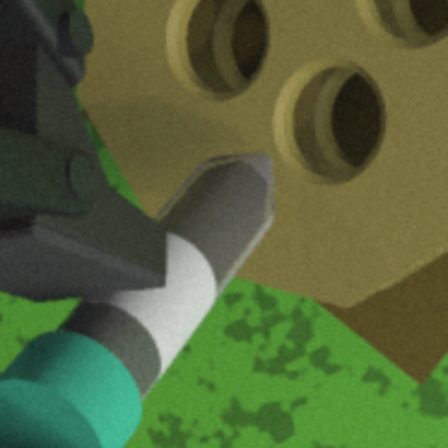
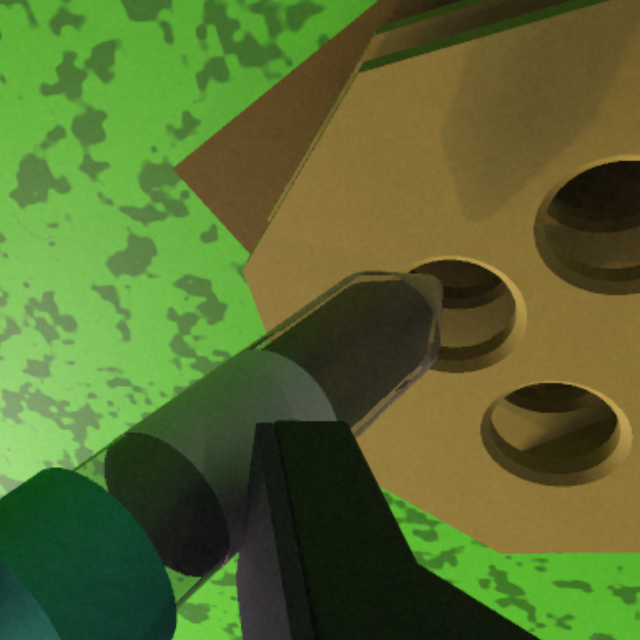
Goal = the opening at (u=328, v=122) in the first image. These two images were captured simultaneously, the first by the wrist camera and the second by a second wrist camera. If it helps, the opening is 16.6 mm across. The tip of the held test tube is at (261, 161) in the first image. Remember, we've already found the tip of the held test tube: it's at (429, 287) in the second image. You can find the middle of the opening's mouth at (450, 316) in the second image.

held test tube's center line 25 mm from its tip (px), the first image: (197, 241)
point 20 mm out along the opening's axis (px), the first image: (276, 129)
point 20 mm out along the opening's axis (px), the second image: (442, 405)
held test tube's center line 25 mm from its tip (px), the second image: (326, 371)
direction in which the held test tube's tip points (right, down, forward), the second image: [0.68, -0.36, 0.64]
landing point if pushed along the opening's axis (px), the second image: (433, 257)
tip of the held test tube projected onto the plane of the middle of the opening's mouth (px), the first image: (282, 158)
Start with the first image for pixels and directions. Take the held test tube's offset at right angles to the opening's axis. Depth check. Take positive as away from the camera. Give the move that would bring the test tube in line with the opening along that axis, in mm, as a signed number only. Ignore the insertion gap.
-8.5
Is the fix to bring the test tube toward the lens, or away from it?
Toward the lens, 8.5 mm.
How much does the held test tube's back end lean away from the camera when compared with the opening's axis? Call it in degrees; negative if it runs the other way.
1
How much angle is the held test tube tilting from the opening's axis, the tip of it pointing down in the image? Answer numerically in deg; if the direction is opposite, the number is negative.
-22
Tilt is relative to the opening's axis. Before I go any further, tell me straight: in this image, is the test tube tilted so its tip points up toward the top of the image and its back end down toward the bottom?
Yes
